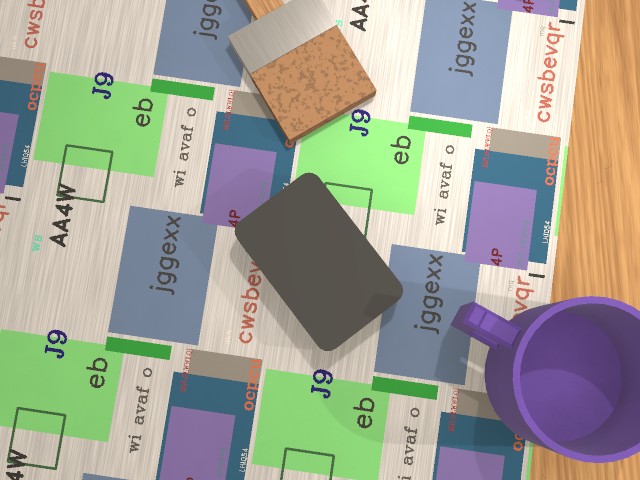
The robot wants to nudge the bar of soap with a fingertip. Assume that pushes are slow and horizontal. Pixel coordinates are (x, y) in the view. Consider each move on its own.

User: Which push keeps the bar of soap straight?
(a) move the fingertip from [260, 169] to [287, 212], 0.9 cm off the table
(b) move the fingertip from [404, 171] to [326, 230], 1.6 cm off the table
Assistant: (a)
